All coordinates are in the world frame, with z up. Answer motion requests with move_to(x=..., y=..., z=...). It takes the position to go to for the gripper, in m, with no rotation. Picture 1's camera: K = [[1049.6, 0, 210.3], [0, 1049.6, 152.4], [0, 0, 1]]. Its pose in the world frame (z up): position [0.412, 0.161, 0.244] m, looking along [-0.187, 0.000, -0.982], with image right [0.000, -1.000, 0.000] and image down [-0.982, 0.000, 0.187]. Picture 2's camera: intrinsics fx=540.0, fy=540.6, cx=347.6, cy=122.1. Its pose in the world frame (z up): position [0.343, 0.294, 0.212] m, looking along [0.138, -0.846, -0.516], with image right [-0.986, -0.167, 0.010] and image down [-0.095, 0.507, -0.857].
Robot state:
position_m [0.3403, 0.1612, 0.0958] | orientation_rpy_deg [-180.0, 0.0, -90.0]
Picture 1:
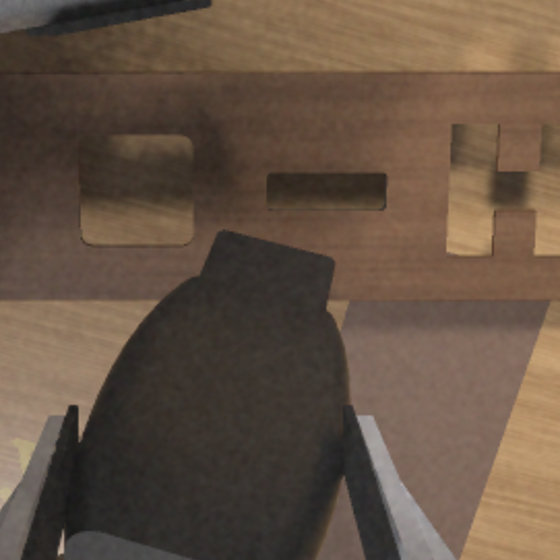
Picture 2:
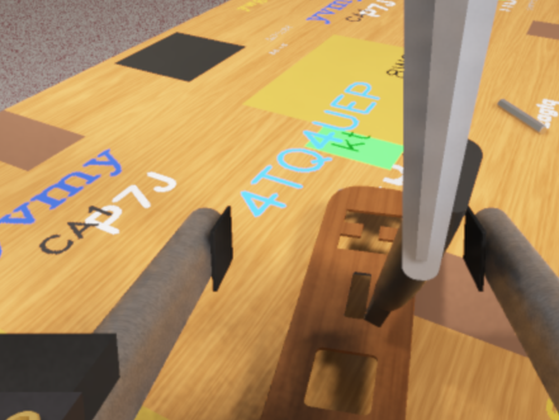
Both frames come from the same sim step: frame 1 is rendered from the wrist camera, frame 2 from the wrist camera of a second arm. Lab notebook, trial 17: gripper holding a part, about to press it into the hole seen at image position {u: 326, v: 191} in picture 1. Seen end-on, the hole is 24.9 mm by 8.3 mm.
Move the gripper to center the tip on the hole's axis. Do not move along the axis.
move_to(x=0.3508, y=0.1497, z=0.0958)
